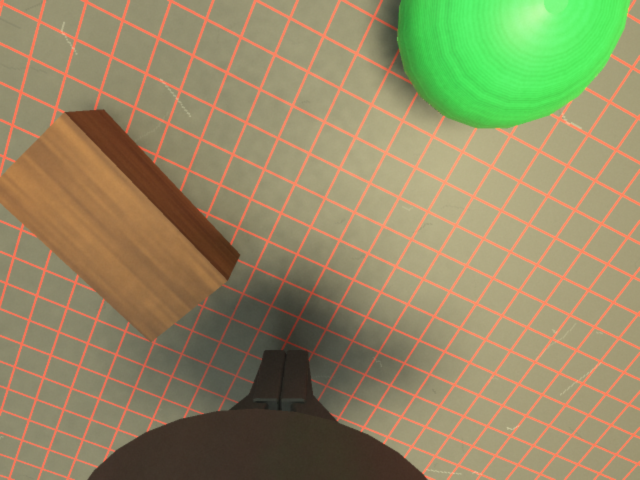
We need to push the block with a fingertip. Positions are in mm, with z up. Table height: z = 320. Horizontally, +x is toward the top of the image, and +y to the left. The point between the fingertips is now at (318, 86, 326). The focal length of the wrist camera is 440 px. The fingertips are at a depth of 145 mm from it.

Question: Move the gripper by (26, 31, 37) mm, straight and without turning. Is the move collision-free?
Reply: Yes

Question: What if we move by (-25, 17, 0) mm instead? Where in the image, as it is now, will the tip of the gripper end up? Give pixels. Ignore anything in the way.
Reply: (238, 435)

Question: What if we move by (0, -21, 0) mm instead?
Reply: (351, 374)
